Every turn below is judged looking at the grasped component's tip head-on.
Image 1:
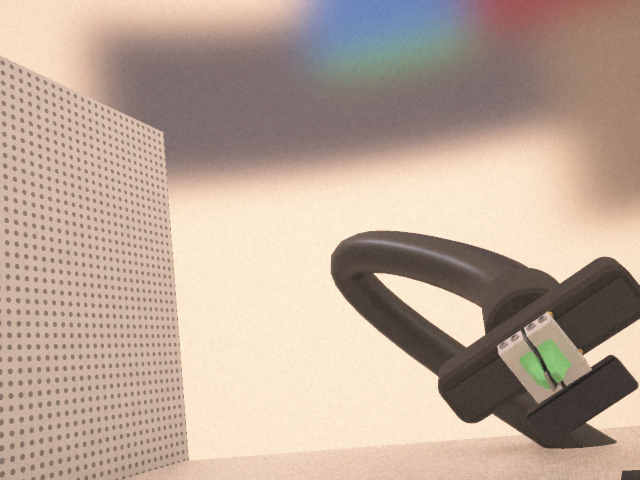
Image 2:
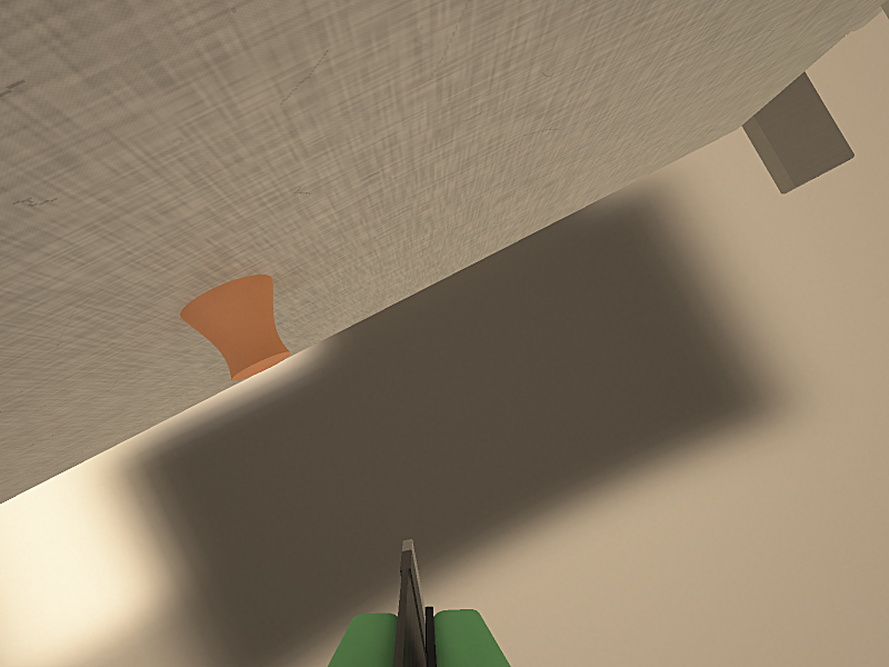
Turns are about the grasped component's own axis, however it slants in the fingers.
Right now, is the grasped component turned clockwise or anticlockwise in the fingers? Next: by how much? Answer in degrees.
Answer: Clockwise, 10°
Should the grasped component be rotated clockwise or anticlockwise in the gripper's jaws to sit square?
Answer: Anticlockwise
